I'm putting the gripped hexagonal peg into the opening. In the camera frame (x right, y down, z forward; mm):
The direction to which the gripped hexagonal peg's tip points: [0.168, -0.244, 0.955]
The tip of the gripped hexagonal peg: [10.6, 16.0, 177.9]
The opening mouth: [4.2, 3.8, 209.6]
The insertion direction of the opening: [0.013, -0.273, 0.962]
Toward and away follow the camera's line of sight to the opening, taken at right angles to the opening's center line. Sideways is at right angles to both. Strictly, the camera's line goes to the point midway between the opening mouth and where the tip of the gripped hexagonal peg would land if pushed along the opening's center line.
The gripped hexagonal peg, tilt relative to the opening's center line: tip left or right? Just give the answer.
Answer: right
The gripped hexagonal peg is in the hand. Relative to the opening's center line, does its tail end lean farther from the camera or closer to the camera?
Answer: closer
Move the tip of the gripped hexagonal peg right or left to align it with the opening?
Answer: left
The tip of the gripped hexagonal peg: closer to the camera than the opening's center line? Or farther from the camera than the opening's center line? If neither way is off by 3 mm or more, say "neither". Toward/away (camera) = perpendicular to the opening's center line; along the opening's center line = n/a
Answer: farther
